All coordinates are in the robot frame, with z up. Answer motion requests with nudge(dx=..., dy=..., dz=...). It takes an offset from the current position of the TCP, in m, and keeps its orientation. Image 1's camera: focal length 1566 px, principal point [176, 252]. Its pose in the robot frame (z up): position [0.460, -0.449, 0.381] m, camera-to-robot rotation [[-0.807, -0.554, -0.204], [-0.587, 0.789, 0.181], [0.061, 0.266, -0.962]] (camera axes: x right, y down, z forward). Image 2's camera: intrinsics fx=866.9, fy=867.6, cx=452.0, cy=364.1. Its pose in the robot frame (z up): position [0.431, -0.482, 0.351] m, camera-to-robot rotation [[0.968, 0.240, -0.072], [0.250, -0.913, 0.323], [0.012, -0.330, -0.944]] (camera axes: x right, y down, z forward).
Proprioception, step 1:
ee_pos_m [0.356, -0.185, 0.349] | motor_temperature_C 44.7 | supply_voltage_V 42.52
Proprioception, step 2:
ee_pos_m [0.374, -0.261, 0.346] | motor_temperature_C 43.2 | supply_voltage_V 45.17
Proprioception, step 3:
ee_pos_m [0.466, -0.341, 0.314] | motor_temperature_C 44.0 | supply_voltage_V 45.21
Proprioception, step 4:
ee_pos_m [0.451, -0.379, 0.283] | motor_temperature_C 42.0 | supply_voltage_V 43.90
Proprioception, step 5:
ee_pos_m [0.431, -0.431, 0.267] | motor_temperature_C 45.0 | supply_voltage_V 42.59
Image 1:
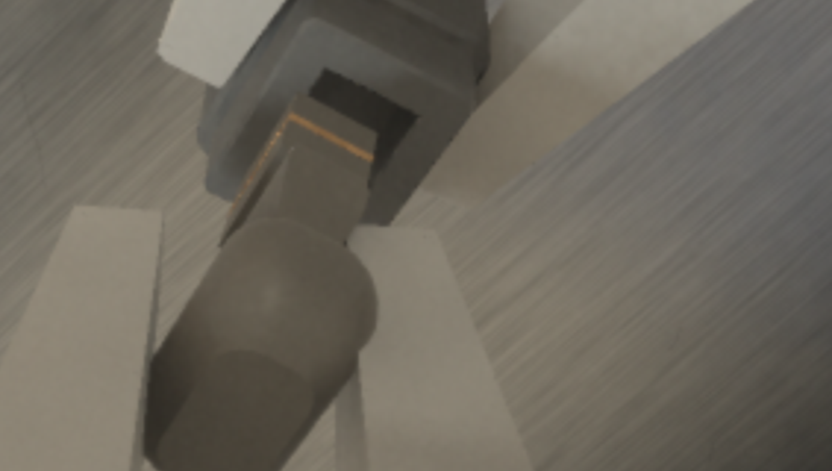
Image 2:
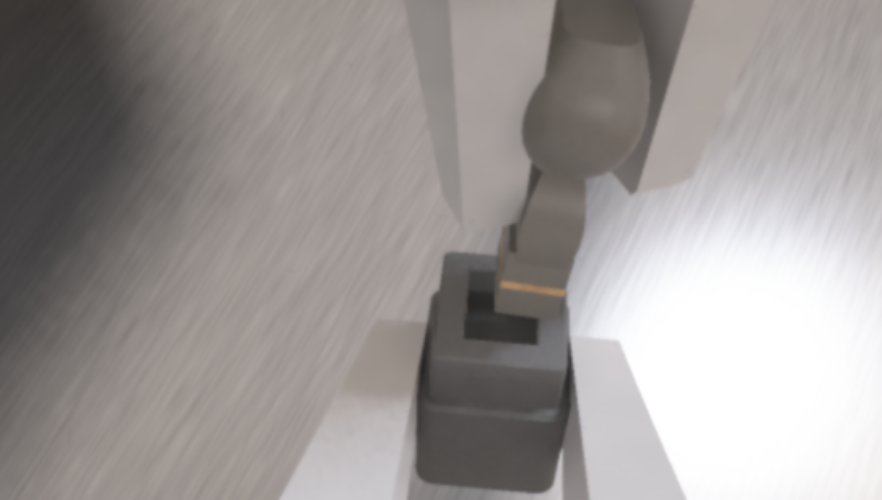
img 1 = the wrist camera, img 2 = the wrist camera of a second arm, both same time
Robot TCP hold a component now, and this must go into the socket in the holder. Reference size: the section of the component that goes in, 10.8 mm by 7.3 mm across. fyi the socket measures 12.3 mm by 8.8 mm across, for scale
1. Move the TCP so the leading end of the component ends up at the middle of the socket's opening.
nudge(dx=-0.002, dy=-0.002, dz=-0.003)

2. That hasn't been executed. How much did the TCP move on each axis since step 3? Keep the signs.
[-0.035, -0.090, -0.047]

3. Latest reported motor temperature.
45.0 C

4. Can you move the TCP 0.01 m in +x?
nudge(dx=0.010, dy=0.000, dz=0.000)
